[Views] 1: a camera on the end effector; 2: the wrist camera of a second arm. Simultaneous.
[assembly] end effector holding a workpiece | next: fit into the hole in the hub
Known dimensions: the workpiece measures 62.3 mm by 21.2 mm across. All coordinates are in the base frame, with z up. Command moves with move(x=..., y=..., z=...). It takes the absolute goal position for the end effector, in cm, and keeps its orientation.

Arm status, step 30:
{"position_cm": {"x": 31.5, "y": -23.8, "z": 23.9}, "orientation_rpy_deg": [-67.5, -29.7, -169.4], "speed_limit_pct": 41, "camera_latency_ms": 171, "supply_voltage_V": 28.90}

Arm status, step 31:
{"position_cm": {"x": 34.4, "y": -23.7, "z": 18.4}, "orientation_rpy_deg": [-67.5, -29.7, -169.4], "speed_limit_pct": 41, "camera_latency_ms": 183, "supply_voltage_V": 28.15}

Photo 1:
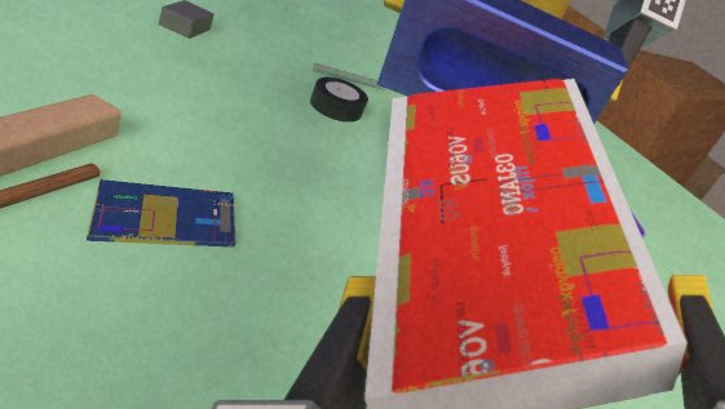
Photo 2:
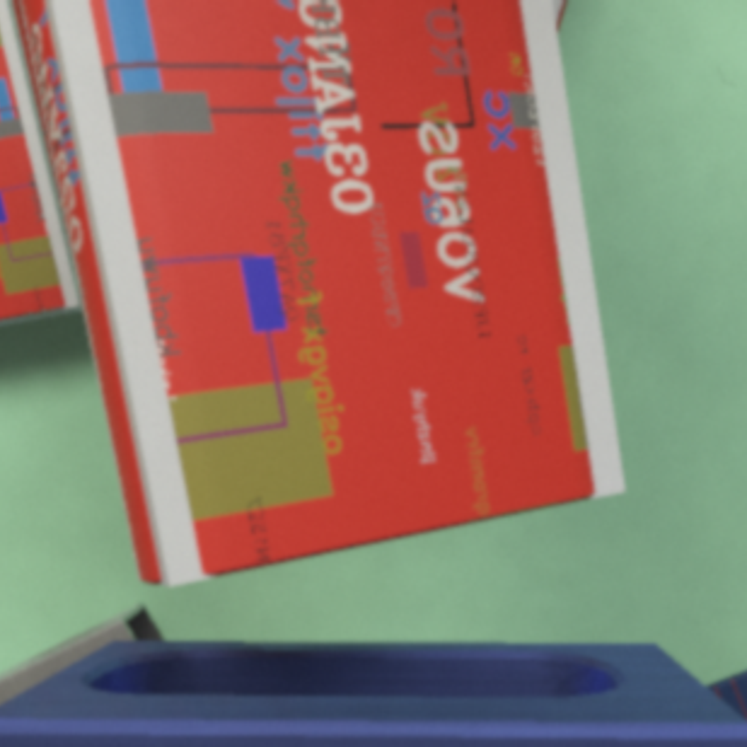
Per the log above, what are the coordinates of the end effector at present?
{"x": 34.4, "y": -23.7, "z": 18.4}
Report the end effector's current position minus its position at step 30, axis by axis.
{"x": 2.9, "y": 0.1, "z": -5.5}
